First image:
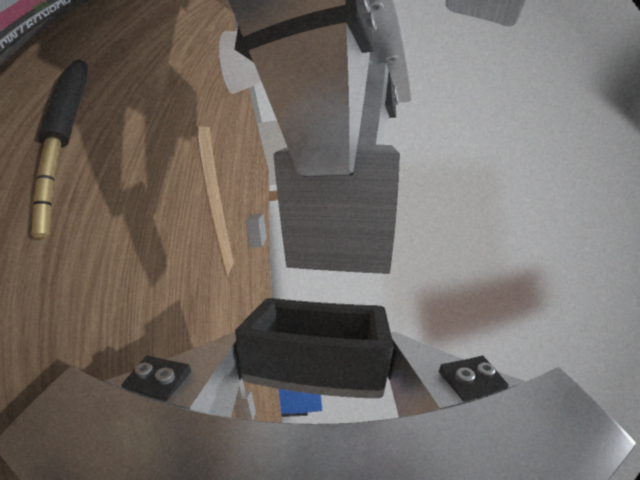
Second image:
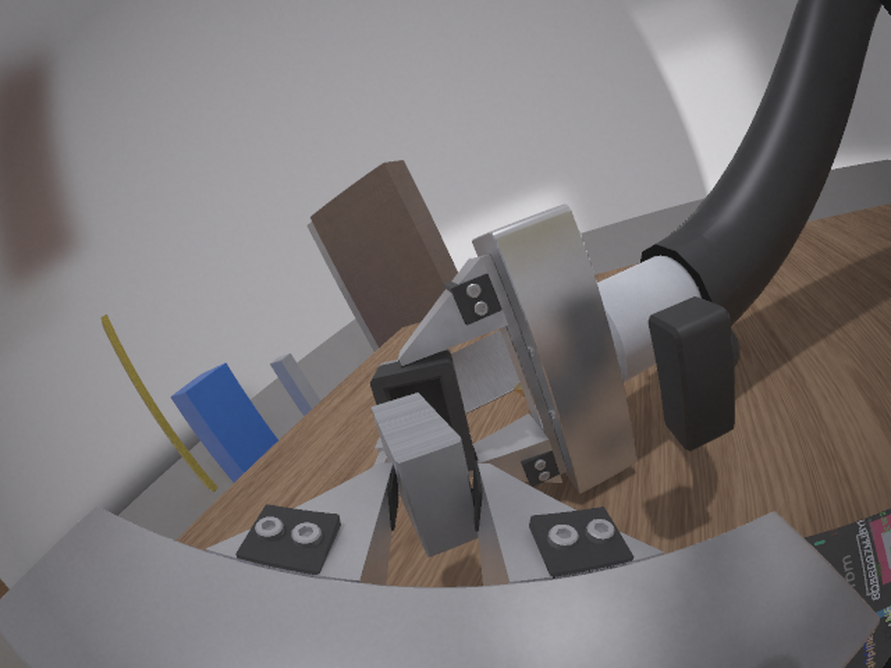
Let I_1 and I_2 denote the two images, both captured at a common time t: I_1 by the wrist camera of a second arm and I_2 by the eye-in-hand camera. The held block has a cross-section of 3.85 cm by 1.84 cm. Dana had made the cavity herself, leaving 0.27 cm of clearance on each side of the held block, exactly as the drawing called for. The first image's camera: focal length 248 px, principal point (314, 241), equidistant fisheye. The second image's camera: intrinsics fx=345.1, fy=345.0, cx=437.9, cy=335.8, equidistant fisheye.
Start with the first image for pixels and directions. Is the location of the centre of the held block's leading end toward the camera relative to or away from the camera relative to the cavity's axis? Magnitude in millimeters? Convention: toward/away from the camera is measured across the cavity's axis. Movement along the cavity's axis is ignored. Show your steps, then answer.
The first image: leading end at (339, 259), cavity at (317, 319)
The second image: leading end at (406, 443), cavity at (425, 428)
Let g be the gap along the axis, d the offset away from the first image's camera, and s the offset to the right in the first image
s ≈ 8.1 mm
In the first image it looks 23.8 mm out along the axis: 0.89 g + 0.45 d - 0.02 s = 23.8
In the second image it looks -7.0 mm across the axis (right is positive): -0.91 d - 0.4 s = -7.0
Solving: g = 24.8 mm, d = 4.1 mm
=> Away, 4.1 mm

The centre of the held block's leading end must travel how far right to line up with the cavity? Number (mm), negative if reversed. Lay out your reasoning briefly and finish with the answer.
Leading end at (339, 259), cavity at (317, 319)
Gap along the axis ≈ 24.8 mm
Pushed straight in, it lands at (337, 316)
Its miss has a component of 19.5 px right
Scale that way ≈ 2.41 px/mm
Offset = 19.5 / 2.41 = 8.1 mm
=> -8.1

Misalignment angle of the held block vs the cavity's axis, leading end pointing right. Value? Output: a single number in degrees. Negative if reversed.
2

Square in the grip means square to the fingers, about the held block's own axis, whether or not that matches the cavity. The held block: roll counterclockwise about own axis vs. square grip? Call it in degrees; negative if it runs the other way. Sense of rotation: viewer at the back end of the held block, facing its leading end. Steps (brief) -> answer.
Across its leading end, its midline runs from (294, 256) to (386, 261)
Square in the fingers, that would run from (298, 251) to (385, 267)
So it's rolled about 13° counterclockwise
=> 13

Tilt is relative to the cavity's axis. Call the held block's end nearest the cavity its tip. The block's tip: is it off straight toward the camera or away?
Away, by 19°.

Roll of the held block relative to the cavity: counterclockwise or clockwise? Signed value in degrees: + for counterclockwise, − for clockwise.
-2
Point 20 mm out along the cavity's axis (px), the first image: (318, 273)
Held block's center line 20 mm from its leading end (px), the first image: (339, 211)
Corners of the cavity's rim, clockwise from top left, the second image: (387, 390), (439, 379), (460, 461), (413, 470)
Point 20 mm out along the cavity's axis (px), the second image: (424, 450)
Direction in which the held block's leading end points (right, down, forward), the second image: [-0.32, -0.14, 0.94]
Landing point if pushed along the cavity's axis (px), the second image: (411, 415)
